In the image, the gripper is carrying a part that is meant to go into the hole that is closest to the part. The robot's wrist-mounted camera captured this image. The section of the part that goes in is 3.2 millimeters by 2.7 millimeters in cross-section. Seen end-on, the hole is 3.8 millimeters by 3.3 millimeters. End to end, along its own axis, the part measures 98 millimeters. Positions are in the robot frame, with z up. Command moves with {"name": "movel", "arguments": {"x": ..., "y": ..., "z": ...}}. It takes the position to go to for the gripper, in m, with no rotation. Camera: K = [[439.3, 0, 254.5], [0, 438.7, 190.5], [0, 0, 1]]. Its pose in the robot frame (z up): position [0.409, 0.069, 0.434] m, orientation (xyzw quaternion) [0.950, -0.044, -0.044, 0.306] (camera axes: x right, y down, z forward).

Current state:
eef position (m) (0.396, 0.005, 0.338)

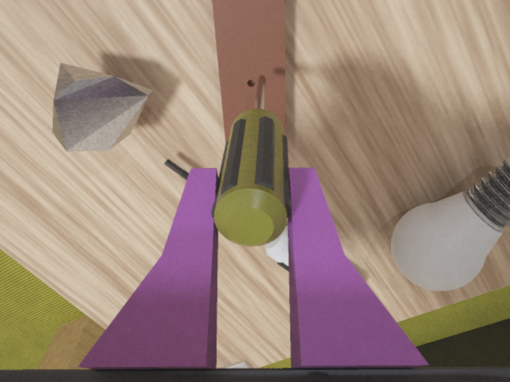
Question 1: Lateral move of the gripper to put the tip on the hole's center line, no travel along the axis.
{"name": "movel", "arguments": {"x": 0.390, "y": -0.002, "z": 0.338}}
